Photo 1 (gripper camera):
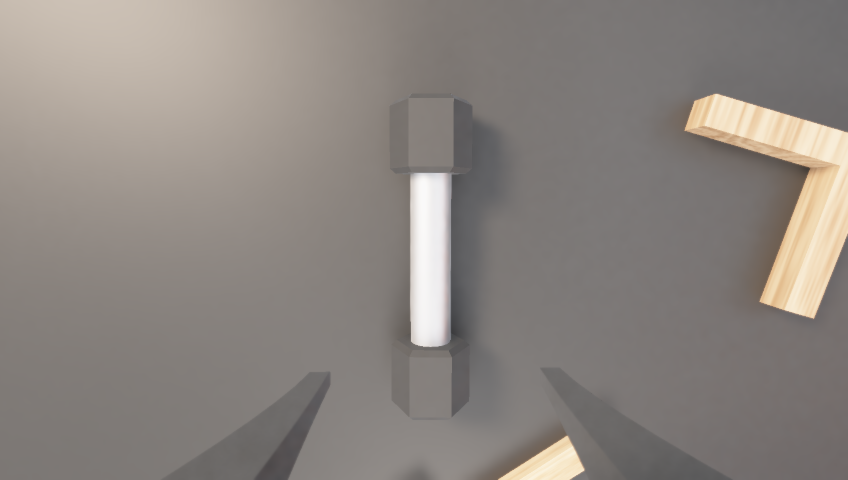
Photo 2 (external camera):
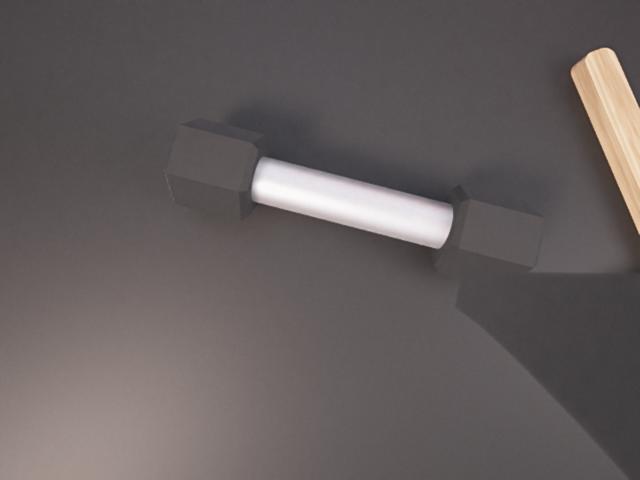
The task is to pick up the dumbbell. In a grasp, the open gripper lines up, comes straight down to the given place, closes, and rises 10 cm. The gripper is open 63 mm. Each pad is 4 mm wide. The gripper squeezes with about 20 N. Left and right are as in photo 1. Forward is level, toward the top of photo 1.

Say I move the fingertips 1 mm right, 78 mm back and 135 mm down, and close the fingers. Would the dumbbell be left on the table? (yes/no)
yes
